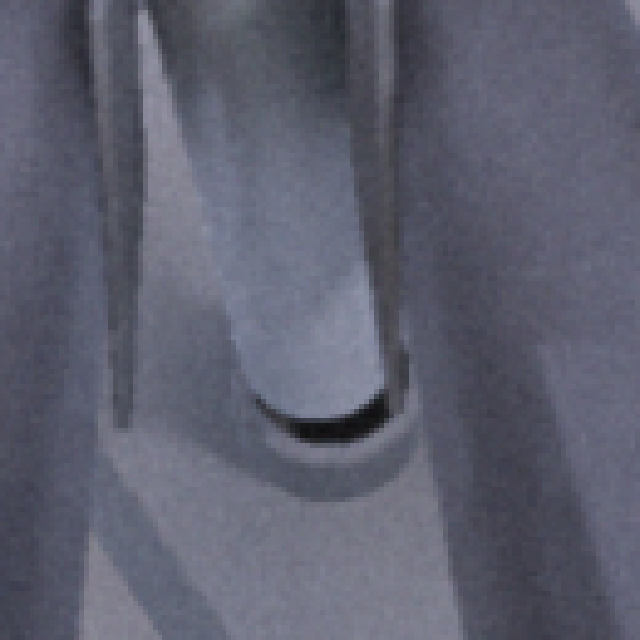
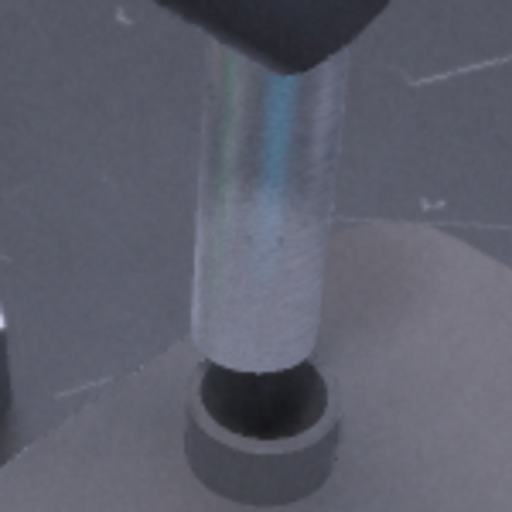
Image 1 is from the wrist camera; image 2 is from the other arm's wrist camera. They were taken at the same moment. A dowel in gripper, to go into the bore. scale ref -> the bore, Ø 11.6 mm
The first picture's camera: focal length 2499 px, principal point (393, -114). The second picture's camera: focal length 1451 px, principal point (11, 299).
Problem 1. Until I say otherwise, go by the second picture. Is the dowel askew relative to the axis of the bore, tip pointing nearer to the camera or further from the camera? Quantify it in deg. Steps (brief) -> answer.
Tip at (253, 332)
20 mm back along its center line: (269, 139)
If it were straight, that would be at (264, 153)
The difference has a component of 15.6 px further from the camera
At about 7.63 px/mm, that's 15.6 / 7.63 = 2.0 mm
Its rear end leans asin(2.0 / 20) = 6° that way, so its tip points nearer to the camera
Answer: Nearer, 6 deg
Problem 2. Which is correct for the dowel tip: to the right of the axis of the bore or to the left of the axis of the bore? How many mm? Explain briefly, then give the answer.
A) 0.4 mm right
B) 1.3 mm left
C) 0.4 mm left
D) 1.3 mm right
Tip at (253, 332), bore at (263, 392)
Gap along the axis ≈ 7.1 mm
Pushed straight in, it lands at (249, 387)
Its miss has a component of 14.7 px to the left
Scale that way ≈ 11.03 px/mm
Offset = 14.7 / 11.03 = 1.3 mm
Answer: B
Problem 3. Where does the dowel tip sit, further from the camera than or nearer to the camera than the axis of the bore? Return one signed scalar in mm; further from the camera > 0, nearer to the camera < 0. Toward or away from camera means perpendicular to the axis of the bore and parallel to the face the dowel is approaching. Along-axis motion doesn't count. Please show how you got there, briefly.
The second picture: tip at (253, 332), bore at (263, 392)
The first picture: tip at (318, 345), bore at (329, 370)
Let g be the gap along the axis, d the offset away from the second picture's camera, and s the offset to the right in the second picture
s ≈ -1.3 mm
In the second picture it looks 5.2 mm out along the axis: 0.68 g + 0.73 d + 0.01 s = 5.2
In the first picture it looks -0.8 mm across the axis (right is positive): -0.96 d + 0.26 s = -0.8
Solving: g = 7.1 mm, d = 0.5 mm
Answer: 0.5
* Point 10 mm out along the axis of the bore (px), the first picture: (330, 313)
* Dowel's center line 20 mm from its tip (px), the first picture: (289, 207)
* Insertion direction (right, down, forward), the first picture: [-0.03, 0.56, 0.83]
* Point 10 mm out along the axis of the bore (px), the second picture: (269, 313)
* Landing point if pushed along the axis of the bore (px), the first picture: (318, 385)
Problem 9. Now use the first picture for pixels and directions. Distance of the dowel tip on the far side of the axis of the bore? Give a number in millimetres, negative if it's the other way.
-1.2
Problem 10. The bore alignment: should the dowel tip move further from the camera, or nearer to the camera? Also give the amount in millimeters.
Further, 1.2 mm
